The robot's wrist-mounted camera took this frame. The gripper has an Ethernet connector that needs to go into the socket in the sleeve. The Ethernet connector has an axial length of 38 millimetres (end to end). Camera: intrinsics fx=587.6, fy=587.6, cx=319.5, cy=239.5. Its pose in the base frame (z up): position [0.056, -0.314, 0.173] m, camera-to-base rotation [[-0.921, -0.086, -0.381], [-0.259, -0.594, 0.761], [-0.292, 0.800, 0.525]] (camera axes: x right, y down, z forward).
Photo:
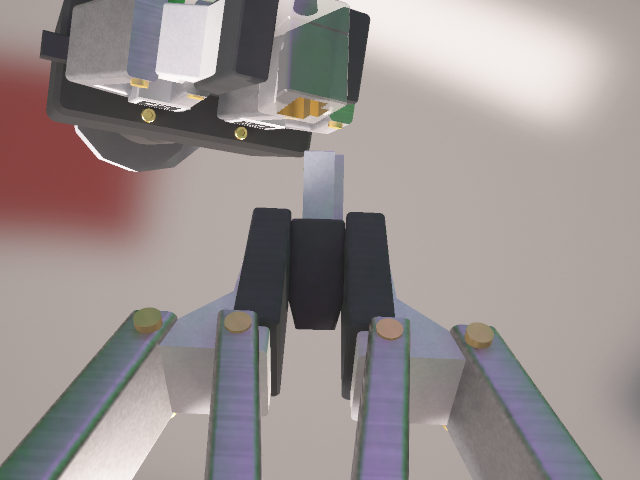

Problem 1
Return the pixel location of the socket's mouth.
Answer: [301, 108]
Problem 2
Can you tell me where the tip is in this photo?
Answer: [319, 155]
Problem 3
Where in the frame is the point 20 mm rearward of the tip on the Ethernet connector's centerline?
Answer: [317, 244]
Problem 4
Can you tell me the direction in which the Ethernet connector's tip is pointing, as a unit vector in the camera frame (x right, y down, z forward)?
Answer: [0.02, -1.00, 0.06]
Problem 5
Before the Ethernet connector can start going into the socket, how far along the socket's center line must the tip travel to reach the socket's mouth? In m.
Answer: 0.0106 m
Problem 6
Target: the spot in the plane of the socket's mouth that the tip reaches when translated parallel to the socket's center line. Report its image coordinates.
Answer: [320, 110]
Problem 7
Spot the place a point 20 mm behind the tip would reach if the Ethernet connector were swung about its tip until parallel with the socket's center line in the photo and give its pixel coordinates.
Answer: [315, 244]
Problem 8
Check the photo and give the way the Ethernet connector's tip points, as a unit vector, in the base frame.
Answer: [0.04, 0.63, -0.77]
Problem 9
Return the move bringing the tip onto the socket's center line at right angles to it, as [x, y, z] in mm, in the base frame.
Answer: [4.4, 0.7, 0.6]
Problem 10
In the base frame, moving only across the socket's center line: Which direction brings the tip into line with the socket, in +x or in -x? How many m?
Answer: 0.0044 m +x
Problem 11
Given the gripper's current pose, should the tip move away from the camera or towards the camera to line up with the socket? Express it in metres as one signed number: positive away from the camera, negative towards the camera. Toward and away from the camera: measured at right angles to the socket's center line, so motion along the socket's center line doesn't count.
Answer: -0.0007
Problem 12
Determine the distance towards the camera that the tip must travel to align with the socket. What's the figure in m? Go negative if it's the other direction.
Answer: 0.0007
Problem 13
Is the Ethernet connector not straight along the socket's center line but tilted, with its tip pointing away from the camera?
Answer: No
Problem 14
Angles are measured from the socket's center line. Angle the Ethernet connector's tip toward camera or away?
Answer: away
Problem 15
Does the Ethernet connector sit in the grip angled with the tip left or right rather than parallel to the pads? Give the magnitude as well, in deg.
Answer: 1 deg left
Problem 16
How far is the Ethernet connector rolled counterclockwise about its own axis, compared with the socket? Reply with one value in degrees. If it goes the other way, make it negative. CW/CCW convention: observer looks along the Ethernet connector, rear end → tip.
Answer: 27
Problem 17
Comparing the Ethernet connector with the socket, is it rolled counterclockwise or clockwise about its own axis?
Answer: Counterclockwise
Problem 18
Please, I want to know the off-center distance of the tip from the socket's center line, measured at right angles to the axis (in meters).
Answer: 0.0045
